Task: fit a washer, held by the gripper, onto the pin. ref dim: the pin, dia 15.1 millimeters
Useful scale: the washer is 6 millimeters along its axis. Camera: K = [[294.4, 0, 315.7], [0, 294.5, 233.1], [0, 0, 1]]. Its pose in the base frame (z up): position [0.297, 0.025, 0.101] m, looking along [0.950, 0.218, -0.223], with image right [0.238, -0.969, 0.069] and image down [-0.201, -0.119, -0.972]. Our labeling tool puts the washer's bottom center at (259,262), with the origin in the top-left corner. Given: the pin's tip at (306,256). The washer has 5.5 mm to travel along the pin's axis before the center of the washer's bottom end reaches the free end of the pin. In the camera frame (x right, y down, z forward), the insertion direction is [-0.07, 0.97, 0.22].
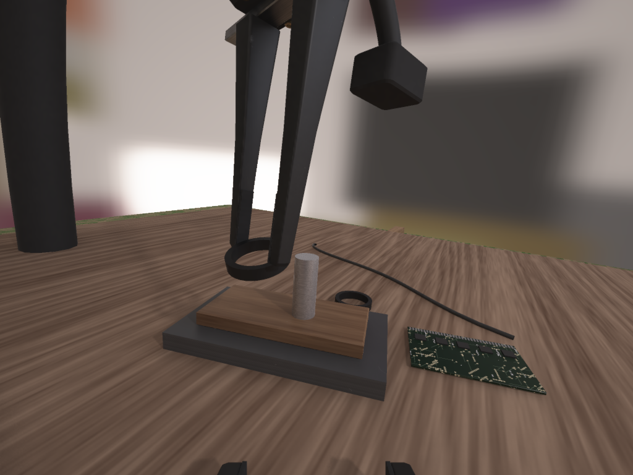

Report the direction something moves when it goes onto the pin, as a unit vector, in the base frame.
[0.00, 0.00, -1.00]

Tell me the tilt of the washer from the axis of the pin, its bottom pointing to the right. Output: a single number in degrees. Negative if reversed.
+8

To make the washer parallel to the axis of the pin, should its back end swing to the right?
yes

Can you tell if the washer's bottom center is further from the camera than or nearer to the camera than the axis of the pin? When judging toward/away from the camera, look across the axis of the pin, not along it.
nearer
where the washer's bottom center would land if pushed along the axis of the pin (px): (258,272)

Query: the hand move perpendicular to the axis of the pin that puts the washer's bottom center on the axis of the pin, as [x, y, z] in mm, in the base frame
[38.0, -15.1, 0.0]
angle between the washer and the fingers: 24°

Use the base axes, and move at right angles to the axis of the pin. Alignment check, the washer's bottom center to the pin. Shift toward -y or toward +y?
-y
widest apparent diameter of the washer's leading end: 64 px
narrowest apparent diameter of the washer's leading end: 32 px
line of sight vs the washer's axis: 59°
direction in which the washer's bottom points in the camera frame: [0.06, 0.89, 0.45]

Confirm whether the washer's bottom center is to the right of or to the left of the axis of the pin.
left

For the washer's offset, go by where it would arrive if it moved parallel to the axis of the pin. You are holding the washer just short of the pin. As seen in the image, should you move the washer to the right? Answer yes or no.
Yes

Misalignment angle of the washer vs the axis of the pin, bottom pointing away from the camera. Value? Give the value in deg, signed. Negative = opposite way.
+13

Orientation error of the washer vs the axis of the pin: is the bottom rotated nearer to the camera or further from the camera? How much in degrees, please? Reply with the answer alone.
further, 13°
